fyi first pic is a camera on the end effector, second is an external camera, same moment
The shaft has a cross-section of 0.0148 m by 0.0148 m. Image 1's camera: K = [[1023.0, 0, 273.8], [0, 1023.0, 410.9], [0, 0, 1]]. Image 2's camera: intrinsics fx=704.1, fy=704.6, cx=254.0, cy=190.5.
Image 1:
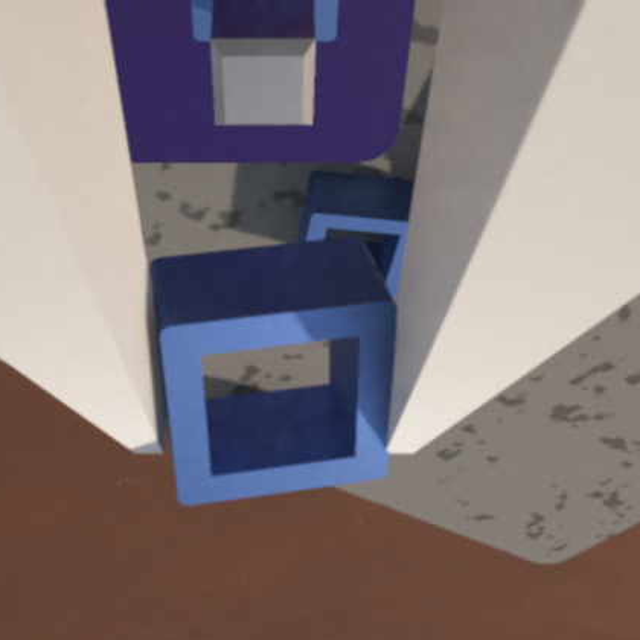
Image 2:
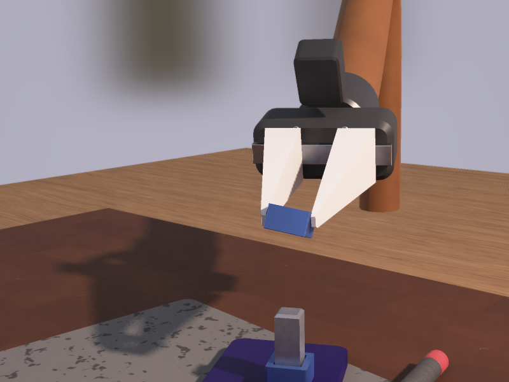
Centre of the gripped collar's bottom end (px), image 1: [260, 336]
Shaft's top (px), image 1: [263, 90]
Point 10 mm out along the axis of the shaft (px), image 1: [262, 135]
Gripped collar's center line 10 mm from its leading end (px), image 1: [275, 386]
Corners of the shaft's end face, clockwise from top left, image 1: [222, 56], [303, 56], [302, 123], [225, 123]
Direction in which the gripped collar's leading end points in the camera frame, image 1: [-0.17, -0.61, 0.77]
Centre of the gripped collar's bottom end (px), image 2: [288, 233]
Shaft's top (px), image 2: [289, 311]
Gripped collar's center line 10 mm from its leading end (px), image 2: [291, 216]
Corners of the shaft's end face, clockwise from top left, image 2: [281, 307], [301, 308], [297, 315], [277, 313]
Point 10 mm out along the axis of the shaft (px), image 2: [289, 294]
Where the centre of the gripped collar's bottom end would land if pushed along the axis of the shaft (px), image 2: [289, 311]
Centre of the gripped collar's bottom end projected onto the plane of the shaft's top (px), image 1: [263, 91]
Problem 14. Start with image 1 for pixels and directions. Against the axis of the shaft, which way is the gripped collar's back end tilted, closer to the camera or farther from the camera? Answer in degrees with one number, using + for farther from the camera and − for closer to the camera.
-16.0
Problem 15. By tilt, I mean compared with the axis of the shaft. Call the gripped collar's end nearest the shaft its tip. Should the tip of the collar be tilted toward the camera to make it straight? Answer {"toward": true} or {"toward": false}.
{"toward": true}
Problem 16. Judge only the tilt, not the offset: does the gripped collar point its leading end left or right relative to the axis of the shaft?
Left
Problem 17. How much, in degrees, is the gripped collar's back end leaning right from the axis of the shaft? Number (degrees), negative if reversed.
9.8
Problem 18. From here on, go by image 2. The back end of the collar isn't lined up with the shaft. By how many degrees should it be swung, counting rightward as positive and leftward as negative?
-13.2°
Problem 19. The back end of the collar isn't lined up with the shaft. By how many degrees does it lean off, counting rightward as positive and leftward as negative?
+13.2°
